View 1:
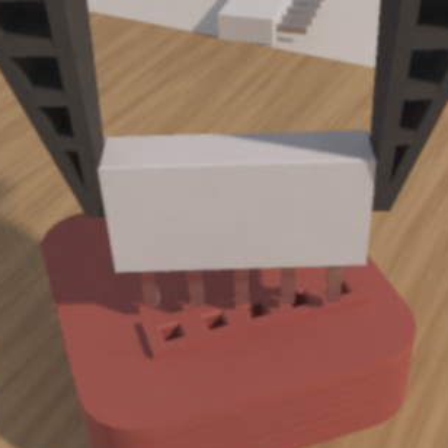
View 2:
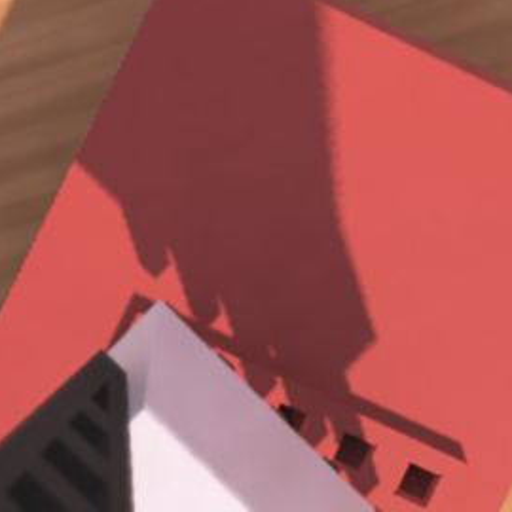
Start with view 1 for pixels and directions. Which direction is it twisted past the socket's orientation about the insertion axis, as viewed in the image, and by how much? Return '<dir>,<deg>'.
clockwise,19

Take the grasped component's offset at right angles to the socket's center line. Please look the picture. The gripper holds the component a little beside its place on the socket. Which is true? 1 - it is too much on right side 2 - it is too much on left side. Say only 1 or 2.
2

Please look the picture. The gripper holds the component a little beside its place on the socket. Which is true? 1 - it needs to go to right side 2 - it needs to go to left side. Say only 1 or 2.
1

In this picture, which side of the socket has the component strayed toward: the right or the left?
It has strayed toward the left.
